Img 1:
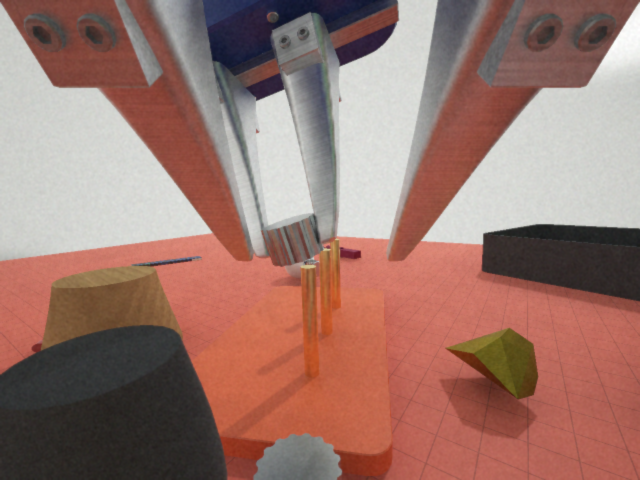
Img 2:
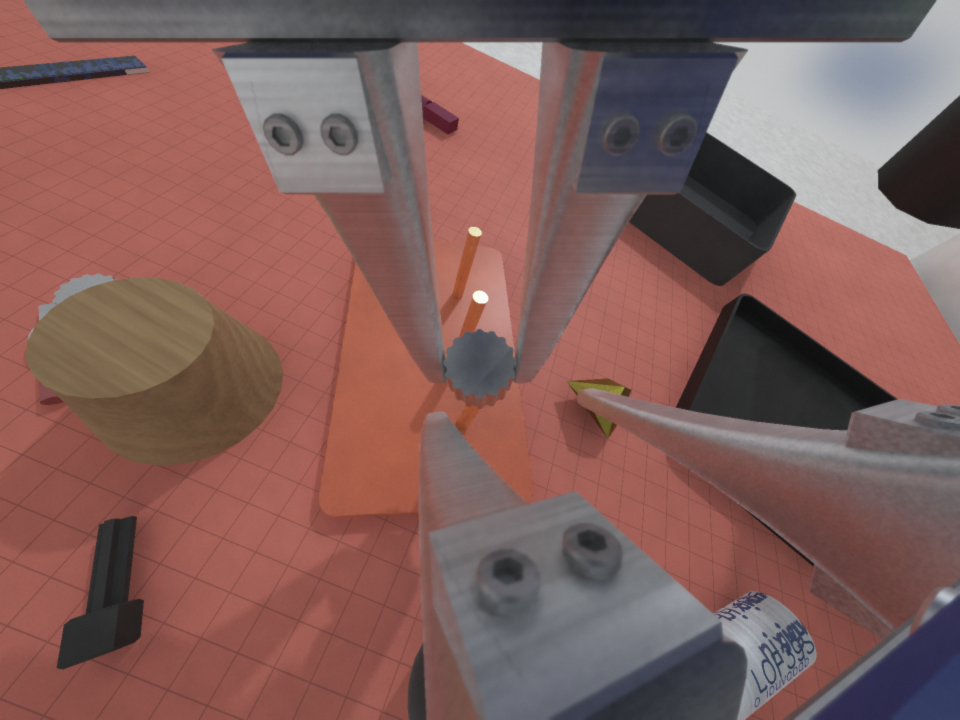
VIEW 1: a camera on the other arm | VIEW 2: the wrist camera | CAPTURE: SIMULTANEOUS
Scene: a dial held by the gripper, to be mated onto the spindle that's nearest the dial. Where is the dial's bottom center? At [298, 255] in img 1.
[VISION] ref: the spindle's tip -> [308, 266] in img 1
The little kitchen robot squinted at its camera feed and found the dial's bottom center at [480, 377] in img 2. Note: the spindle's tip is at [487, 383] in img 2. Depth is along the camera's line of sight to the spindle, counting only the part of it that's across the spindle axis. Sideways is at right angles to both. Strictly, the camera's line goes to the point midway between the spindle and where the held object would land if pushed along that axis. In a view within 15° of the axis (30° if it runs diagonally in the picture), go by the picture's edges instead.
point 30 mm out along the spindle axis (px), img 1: [305, 199]
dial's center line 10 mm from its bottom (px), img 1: [291, 235]
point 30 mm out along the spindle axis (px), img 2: [512, 344]
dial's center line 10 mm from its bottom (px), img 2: [480, 368]
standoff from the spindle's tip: 5 mm
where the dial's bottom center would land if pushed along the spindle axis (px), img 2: [477, 382]
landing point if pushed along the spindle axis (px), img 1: [299, 266]
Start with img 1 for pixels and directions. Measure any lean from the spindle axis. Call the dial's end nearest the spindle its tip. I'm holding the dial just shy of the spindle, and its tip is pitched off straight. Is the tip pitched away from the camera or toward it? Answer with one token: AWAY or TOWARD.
AWAY
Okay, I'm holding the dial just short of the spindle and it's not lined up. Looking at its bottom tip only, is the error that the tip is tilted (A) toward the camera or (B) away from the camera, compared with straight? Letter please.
B
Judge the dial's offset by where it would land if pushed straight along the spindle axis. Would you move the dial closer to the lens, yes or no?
Yes
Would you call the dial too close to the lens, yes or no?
No
